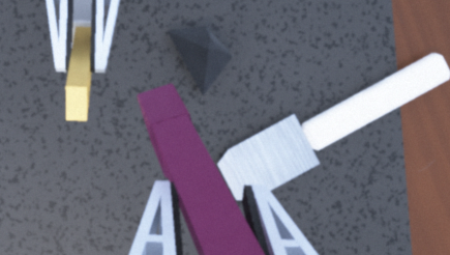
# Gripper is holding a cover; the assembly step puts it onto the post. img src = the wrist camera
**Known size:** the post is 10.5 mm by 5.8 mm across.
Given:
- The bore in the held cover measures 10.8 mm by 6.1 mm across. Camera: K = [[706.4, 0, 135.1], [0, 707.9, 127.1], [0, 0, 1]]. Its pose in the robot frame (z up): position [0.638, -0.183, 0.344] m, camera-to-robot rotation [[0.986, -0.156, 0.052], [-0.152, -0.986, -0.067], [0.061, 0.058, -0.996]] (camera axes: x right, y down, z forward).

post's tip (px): (76,103)
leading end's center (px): (161,113)
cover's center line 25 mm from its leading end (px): (180,153)
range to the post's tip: 19.7 cm
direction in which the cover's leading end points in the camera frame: [-0.14, -0.38, 0.91]
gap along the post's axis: 12.6 mm
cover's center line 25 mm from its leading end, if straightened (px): (167,164)
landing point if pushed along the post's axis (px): (159,91)
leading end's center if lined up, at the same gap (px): (73,125)
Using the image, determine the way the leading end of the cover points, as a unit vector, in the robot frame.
[-0.03, 0.34, -0.94]
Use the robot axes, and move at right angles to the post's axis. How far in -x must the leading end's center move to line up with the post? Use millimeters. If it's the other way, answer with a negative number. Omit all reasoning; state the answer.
23.1
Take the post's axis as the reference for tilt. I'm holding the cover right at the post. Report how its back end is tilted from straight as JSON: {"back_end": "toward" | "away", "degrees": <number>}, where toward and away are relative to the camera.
{"back_end": "toward", "degrees": 6.7}
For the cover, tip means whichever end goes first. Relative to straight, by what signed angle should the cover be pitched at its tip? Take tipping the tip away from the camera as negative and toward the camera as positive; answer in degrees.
+6.7°
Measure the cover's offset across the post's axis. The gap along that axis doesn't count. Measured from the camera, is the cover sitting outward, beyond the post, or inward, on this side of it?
Inward
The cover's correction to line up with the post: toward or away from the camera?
Away
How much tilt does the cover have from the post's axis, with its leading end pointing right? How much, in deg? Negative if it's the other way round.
-6.8
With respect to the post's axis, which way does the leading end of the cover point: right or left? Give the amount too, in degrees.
6.8° left
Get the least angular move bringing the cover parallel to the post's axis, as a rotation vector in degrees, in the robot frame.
[6, -7, -3]
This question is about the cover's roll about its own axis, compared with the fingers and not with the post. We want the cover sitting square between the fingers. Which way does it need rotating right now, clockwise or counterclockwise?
It needs rotating clockwise, by 18.6°.
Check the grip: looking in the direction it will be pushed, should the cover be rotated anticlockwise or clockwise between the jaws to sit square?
It should be rotated clockwise between the jaws.
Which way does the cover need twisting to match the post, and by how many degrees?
Clockwise, 18.2°
